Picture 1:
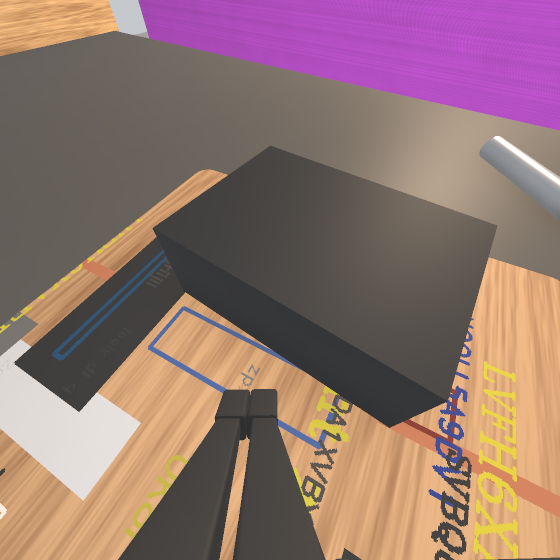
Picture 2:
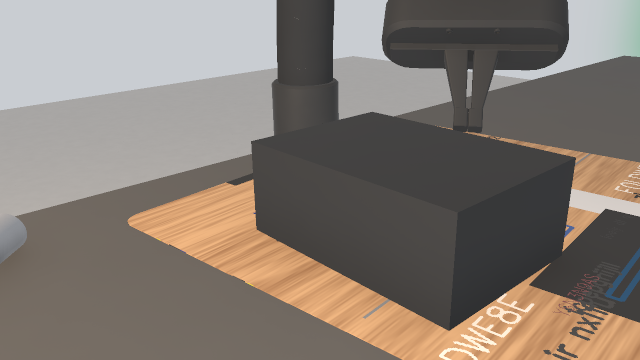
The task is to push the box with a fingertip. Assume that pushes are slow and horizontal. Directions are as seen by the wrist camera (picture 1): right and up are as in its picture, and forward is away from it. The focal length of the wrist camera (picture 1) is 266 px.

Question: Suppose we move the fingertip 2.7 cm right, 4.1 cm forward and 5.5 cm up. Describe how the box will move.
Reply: It slides along with almost no turn.
